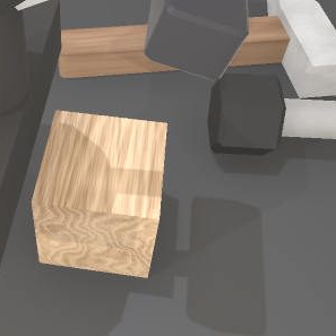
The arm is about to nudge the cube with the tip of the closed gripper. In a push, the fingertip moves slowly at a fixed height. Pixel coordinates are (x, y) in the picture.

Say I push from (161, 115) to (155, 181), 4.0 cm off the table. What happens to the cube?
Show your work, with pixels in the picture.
In the picture, it goes mostly down.
The center of mass is at (101, 194). Projected to the push's height, it's at (102, 184).
The push's line passes right of the center of mass.
Pushing down, right of the center of mass, turns it clockwise.
Answer: It slides, and turns clockwise by about 35° (seen from above).
